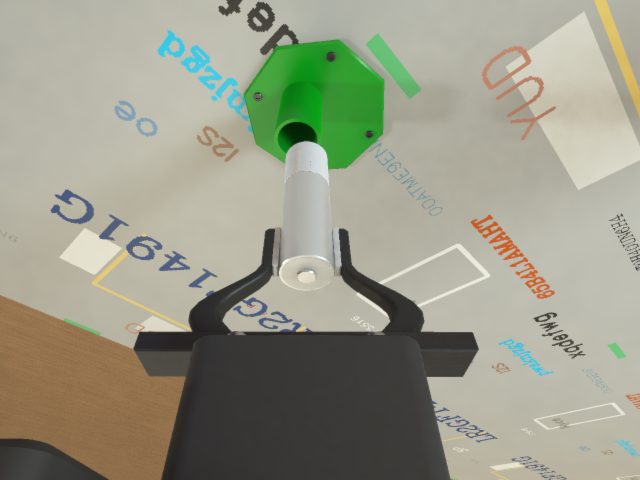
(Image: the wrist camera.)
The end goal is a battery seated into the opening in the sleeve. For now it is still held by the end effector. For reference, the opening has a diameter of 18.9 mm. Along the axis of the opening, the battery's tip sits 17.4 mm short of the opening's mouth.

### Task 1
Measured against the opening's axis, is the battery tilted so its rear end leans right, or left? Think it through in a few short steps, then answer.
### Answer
Tip at (306, 159)
50 mm back along its center line: (306, 241)
If it were straight, that would be at (300, 241)
The difference has a component of 6.2 px right
At about 2.85 px/mm, that's 6.2 / 2.85 = 2.2 mm
Its rear end leans asin(2.2 / 50) = 3° that way, so its tip points left
=> right

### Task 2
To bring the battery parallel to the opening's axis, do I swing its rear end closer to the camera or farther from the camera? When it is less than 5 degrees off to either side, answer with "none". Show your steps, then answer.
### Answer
Tip at (306, 159)
50 mm back along its center line: (306, 241)
If it were straight, that would be at (300, 241)
The difference has a component of 1.2 px closer to the camera
At about 1.96 px/mm, that's 1.2 / 1.96 = 0.6 mm
Its rear end leans asin(0.6 / 50) = 1° that way, so its tip points farther from the camera
=> none

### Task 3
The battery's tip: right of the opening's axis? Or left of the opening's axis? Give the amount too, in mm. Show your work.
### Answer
Tip at (306, 159), opening at (297, 140)
Gap along the axis ≈ 17.4 mm
Pushed straight in, it lands at (308, 137)
Its miss has a component of 10.3 px right
Scale that way ≈ 2.12 px/mm
Offset = 10.3 / 2.12 = 4.9 mm
=> right, 4.9 mm

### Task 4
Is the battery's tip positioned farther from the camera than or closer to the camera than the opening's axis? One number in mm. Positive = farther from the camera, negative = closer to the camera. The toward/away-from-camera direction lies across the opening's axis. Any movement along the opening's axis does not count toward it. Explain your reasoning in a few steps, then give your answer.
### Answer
Tip at (306, 159), opening at (297, 140)
Gap along the axis ≈ 17.4 mm
Pushed straight in, it lands at (308, 137)
Its miss has a component of 3.3 px closer to the camera
Scale that way ≈ 1.87 px/mm
Offset = 3.3 / 1.87 = 1.8 mm
=> -1.8

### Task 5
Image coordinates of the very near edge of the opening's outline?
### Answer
(299, 121)

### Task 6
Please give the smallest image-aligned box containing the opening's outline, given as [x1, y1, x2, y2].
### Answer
[277, 121, 317, 156]

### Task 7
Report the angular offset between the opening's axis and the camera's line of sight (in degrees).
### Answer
32 degrees

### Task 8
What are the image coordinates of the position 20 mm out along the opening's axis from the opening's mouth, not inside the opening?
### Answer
(294, 164)
